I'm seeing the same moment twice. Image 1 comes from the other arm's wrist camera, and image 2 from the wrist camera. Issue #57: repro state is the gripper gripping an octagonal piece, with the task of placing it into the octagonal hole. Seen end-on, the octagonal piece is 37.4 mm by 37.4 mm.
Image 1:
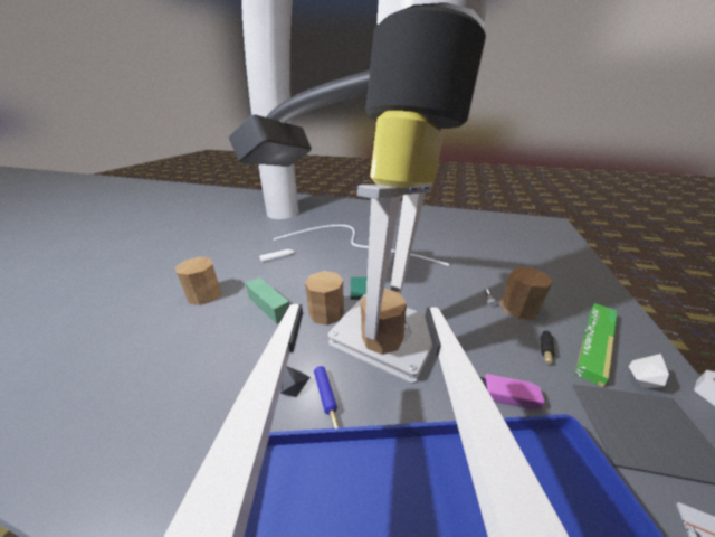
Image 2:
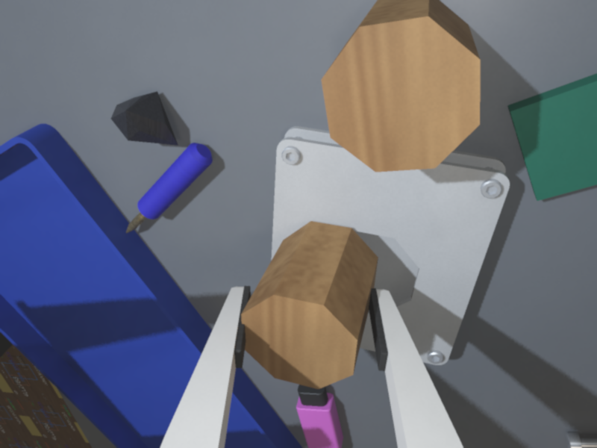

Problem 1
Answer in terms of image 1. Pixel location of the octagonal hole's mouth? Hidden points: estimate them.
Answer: (391, 330)
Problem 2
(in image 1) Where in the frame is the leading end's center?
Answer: (382, 337)
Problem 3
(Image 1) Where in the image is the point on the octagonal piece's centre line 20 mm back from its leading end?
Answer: (382, 322)
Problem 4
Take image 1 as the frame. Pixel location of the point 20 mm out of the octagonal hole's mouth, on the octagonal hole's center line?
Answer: (392, 314)
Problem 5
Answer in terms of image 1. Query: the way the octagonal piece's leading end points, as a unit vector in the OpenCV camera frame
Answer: [0.03, 0.83, 0.56]
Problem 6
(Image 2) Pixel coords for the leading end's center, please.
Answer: (328, 264)
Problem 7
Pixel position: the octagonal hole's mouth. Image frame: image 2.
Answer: (365, 274)
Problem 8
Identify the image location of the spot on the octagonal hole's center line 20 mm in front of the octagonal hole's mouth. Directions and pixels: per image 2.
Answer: (358, 309)
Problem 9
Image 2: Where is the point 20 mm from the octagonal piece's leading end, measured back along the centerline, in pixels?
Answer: (315, 297)
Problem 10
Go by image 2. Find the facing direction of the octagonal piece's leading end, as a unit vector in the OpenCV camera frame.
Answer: [0.28, -0.51, 0.81]
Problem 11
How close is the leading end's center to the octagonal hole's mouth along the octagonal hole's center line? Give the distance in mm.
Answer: 1.1 mm
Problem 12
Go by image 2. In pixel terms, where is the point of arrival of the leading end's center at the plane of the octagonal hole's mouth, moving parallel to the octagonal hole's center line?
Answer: (328, 262)
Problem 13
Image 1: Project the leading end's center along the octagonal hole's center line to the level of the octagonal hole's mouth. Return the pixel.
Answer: (382, 338)
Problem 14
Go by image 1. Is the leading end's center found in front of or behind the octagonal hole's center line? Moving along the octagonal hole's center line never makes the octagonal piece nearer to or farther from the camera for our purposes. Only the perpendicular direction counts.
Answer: In front
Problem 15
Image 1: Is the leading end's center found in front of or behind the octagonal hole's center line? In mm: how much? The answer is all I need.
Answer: 12.6 mm in front
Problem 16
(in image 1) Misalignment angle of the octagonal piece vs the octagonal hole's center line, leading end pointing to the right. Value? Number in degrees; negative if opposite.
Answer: 1
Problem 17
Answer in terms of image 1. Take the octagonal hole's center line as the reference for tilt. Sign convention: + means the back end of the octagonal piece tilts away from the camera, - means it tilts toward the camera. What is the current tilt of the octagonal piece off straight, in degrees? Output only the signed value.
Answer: -3
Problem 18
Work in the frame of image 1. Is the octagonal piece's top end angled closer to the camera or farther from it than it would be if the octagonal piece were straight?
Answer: It's angled closer to the camera.
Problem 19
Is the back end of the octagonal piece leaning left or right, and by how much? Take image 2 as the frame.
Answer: Left, 3°
